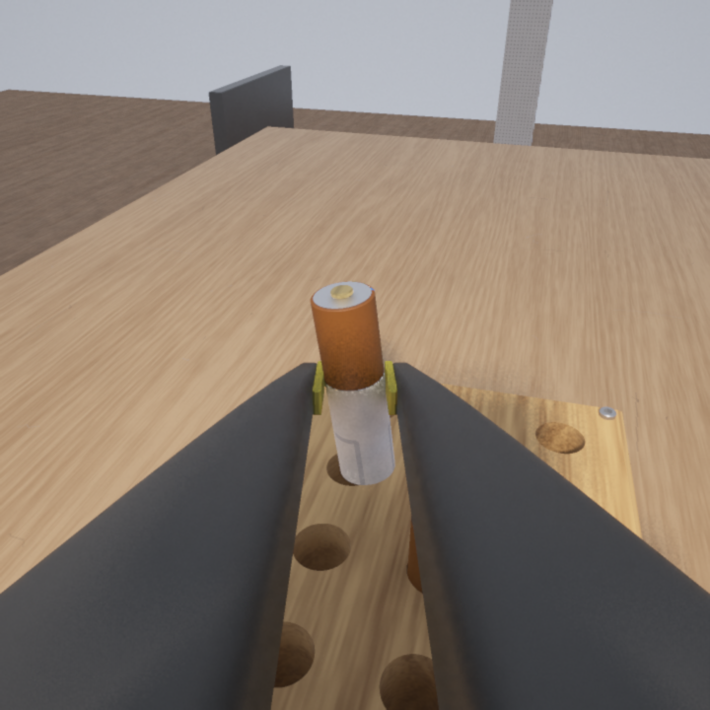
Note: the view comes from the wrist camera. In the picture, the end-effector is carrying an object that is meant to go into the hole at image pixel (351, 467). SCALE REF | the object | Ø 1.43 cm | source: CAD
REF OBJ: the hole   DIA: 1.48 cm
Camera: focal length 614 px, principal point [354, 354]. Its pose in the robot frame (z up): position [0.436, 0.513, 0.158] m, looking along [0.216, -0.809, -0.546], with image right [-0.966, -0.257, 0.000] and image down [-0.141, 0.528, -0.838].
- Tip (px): [367, 466]
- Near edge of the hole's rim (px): [351, 486]
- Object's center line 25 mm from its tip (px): [356, 388]
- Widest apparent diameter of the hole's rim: 51 px
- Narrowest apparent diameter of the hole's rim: 36 px
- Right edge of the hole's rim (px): [377, 467]
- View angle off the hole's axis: 47 degrees
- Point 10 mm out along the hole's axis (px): [351, 441]
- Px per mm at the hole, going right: 3.5
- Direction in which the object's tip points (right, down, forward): [0.12, 0.85, 0.52]
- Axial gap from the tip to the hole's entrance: 12.3 mm
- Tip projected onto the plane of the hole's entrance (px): [367, 500]

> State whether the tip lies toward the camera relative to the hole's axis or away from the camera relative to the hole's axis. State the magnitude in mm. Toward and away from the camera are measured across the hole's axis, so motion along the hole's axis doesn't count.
12.6 mm toward

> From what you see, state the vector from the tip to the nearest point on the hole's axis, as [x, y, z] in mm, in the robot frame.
[7.4, -11.2, 0.0]

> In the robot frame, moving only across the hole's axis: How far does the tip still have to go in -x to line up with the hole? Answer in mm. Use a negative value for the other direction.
-7.4

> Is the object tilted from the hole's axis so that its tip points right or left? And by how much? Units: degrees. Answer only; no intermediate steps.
7 degrees right

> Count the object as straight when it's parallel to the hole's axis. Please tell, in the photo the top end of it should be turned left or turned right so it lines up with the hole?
right

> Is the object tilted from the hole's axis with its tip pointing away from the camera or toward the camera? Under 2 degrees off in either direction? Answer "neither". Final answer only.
neither

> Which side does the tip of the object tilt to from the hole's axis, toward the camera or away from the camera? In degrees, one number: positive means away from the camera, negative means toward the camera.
-1
